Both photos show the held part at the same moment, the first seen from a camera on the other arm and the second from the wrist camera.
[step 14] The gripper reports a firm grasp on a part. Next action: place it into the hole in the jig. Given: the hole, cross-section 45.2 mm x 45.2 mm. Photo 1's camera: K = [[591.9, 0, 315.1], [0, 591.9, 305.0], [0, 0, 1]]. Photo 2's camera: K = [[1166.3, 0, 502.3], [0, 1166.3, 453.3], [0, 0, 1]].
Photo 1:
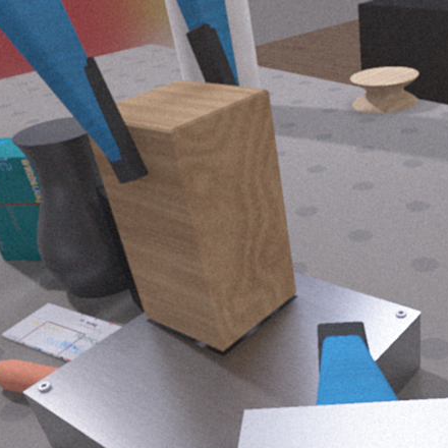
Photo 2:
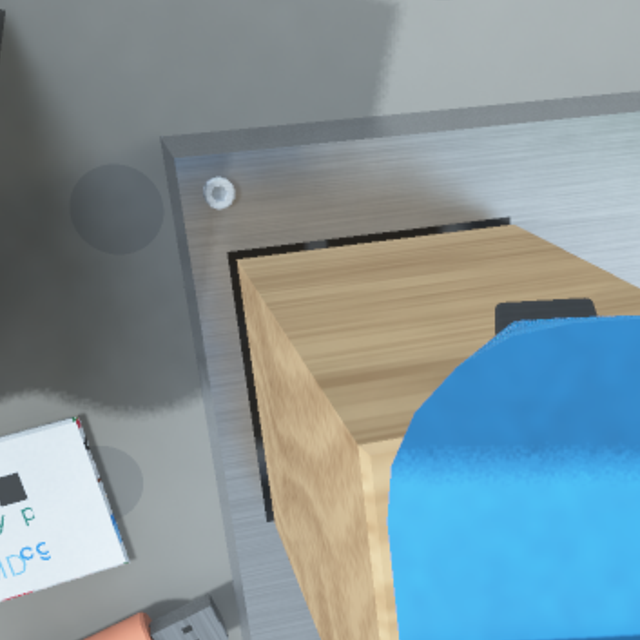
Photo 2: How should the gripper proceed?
It's lined up and straight, so guide it straight in.
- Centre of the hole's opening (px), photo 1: [222, 308]
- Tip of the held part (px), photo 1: [222, 306]
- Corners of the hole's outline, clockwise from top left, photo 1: [145, 320], [221, 269], [298, 296], [223, 356]
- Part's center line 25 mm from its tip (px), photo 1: [210, 253]
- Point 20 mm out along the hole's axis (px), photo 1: [213, 267]
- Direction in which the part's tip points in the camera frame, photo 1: [0.10, 0.82, 0.57]
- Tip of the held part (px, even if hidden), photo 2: [392, 375]
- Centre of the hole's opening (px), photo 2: [387, 371]
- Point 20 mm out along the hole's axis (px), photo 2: [419, 409]
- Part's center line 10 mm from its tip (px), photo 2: [408, 393]
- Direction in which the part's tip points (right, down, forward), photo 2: [-0.33, -0.35, 0.88]
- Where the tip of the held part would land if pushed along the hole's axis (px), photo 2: [390, 372]
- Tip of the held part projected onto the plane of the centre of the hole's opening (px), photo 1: [222, 309]
